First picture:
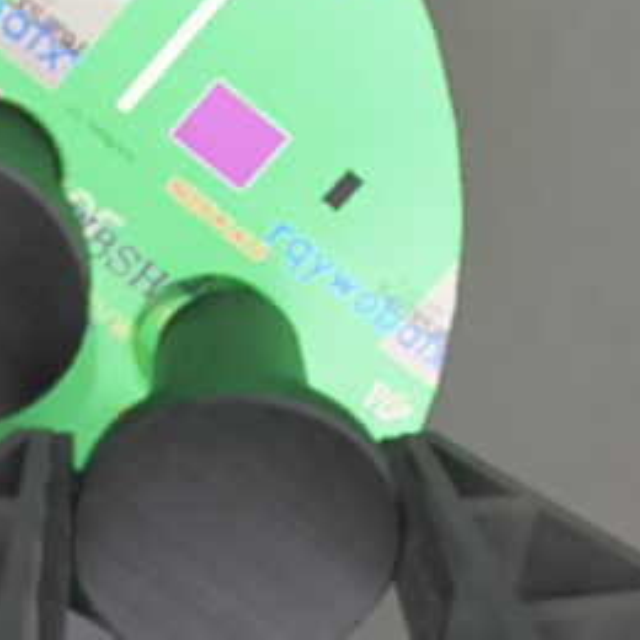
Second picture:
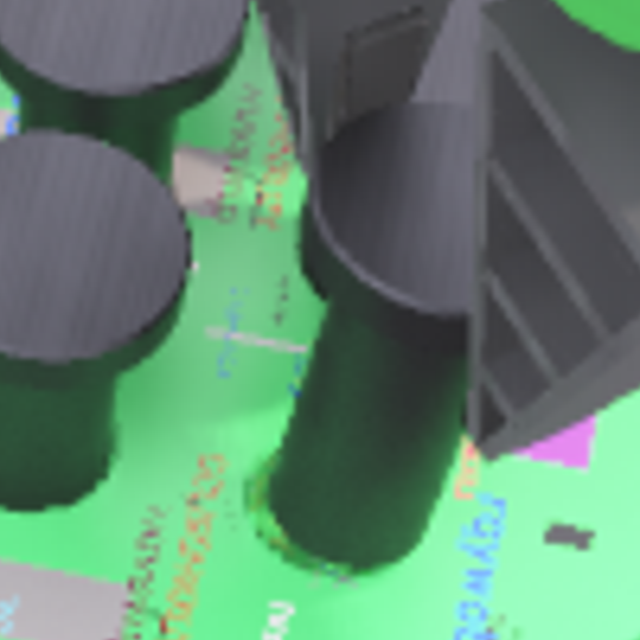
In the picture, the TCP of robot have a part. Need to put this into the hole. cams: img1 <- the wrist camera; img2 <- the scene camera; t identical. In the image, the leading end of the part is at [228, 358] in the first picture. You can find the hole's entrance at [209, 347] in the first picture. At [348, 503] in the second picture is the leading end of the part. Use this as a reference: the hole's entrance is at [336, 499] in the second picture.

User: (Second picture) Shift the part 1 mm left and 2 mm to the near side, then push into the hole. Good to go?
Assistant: Not yet. That move goes the wrong way. Tilt the part's back end 3 degrees left and 6 degrees to the near side, pivoting on its tip. Move the part 1 mm left and 2 mm to the far side. Then push it straight in.
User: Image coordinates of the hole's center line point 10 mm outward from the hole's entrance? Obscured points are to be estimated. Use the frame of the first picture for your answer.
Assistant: [213, 392]
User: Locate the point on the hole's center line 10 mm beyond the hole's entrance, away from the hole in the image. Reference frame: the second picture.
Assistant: [353, 439]
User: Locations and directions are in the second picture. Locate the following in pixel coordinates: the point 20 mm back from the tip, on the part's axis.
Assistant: [399, 364]
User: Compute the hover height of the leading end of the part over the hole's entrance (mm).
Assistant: 2
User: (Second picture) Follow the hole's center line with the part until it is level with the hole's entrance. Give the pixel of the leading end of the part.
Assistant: [344, 515]
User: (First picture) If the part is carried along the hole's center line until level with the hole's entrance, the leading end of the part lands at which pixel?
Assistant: [227, 349]
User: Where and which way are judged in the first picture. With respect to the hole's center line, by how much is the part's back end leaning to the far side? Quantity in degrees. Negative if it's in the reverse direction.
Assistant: -7
